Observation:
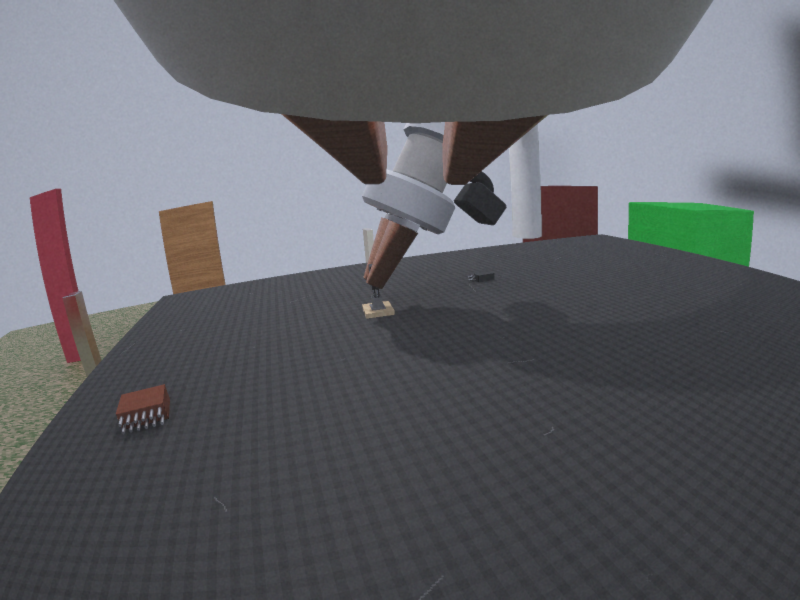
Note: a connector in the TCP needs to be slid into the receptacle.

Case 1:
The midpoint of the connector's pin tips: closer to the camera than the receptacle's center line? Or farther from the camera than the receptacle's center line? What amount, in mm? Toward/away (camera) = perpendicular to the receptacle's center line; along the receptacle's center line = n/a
Hard to tell from this view: probably between 3.0 mm closer and 11.0 mm farther. A closer look or another angle would help.
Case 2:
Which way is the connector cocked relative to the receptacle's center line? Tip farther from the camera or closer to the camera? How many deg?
Can't tell exactly from this view: somewhere between 6 degrees closer and 22 degrees farther. A closer look or another angle would help.
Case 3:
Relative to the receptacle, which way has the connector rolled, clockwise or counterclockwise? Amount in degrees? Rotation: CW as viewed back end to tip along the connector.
Can't tell exactly from this view: probably between 9 degrees clockwise and 44 degrees counterclockwise. A closer look or another angle would help.
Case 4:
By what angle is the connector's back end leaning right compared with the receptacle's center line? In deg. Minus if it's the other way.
0
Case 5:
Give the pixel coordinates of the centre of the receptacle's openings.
(376, 296)
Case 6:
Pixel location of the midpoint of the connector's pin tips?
(376, 296)
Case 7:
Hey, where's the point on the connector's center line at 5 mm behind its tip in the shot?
(376, 290)
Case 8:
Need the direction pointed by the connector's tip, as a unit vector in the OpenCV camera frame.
[0.07, 0.95, 0.30]
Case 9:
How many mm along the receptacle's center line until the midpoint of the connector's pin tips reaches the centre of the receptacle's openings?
0.2 mm
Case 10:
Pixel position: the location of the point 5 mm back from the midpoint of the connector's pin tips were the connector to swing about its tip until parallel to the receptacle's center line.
(376, 290)
